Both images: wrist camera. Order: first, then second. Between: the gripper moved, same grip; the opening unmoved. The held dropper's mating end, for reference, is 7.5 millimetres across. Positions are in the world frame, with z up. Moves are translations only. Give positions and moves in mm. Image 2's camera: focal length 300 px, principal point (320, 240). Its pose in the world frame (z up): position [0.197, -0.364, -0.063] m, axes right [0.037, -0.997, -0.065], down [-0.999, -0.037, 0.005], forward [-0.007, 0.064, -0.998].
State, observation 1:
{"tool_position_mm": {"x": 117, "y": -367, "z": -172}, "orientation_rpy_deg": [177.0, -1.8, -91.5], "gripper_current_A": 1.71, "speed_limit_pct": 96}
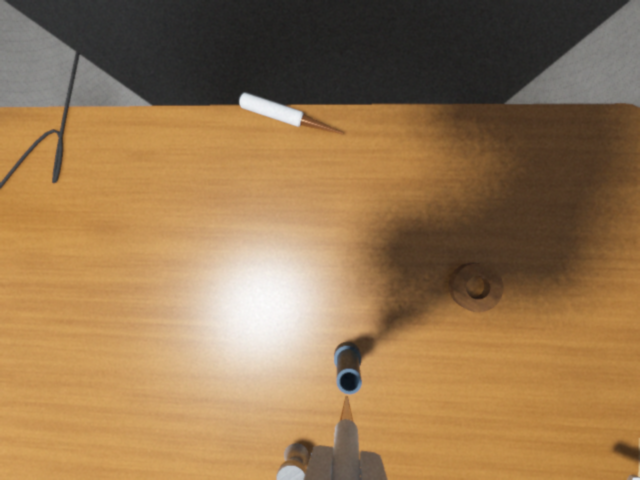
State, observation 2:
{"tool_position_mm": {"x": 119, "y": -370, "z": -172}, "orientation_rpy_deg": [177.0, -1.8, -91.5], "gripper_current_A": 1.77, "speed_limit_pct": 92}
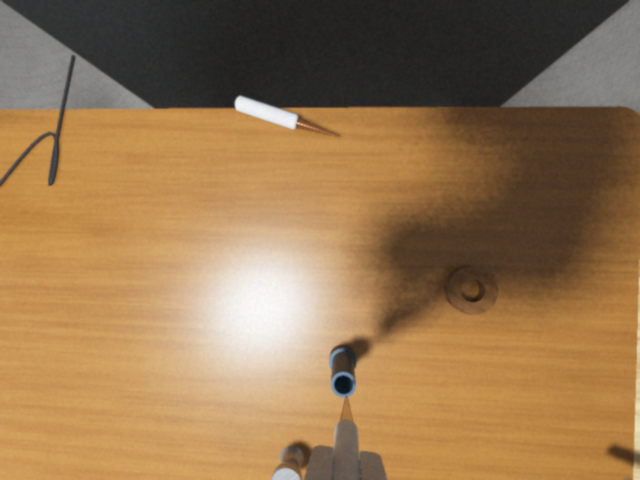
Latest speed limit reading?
92%

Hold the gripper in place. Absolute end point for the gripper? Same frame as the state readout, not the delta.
{"x": 119, "y": -370, "z": -172}
